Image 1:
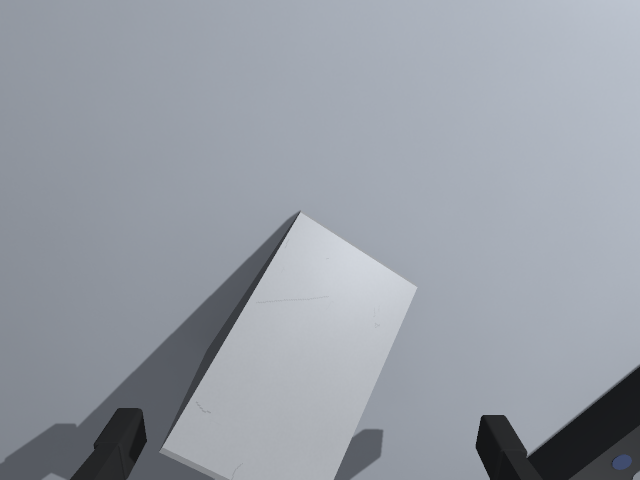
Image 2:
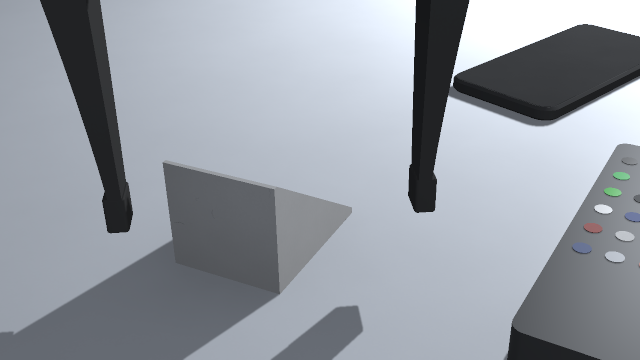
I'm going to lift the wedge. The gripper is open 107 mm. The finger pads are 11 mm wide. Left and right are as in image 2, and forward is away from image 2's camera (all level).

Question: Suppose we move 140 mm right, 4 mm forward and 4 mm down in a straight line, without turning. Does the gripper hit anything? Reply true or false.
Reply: true
